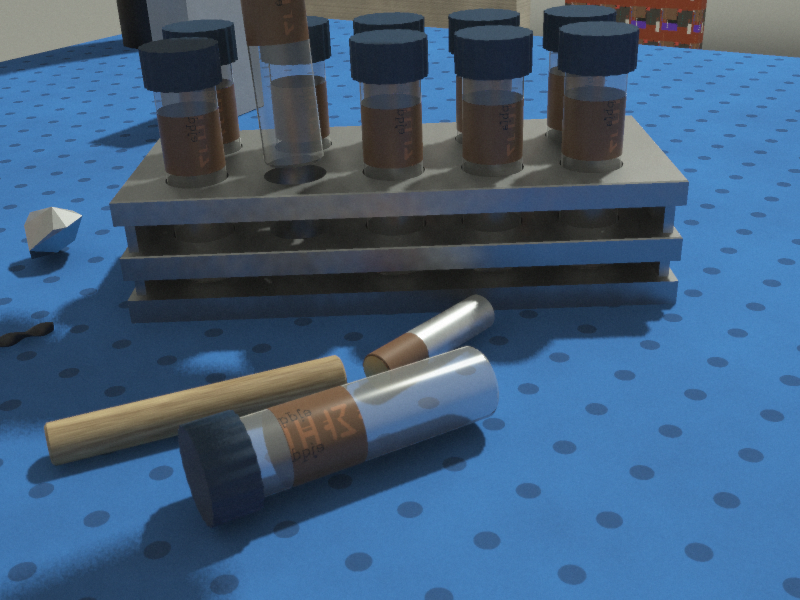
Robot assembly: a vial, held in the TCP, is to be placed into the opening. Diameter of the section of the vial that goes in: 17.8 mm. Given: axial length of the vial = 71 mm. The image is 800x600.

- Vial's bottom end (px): x=294, y=161
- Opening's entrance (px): x=295, y=174
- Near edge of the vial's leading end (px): x=294, y=167
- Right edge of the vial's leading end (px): x=320, y=158
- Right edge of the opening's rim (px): x=326, y=171
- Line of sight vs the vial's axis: 78°
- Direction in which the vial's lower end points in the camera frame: [0.09, 0.93, 0.36]
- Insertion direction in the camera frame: [0.04, 0.89, 0.45]
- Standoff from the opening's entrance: 3.8 mm
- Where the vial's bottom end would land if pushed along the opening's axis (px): x=295, y=173

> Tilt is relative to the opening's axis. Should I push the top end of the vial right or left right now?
Right

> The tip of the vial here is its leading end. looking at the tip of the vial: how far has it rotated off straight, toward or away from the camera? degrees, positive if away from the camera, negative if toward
-6°

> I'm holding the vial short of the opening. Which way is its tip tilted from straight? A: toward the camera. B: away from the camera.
A
